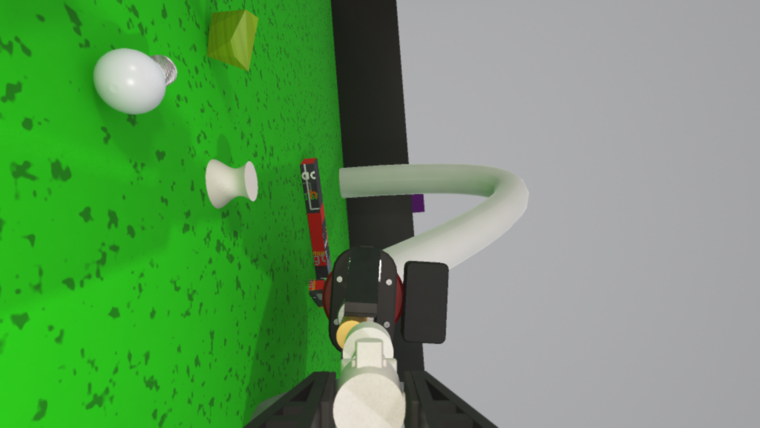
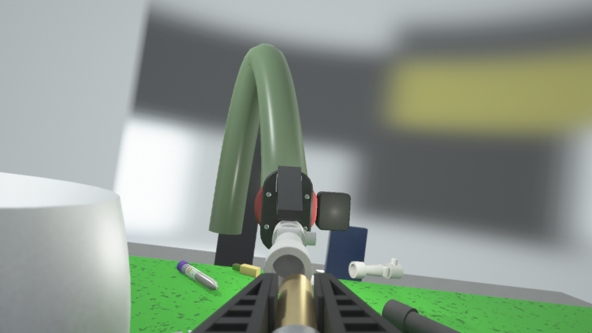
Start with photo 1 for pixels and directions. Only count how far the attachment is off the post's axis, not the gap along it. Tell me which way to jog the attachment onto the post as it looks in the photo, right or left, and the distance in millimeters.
Left, 8.0 millimeters
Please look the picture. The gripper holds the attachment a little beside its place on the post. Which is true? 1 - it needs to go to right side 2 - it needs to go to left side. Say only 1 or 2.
2
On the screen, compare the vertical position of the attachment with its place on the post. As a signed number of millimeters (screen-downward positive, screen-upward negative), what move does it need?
-4.2 mm
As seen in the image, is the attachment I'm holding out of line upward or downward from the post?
downward
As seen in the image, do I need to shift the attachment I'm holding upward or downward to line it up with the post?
upward
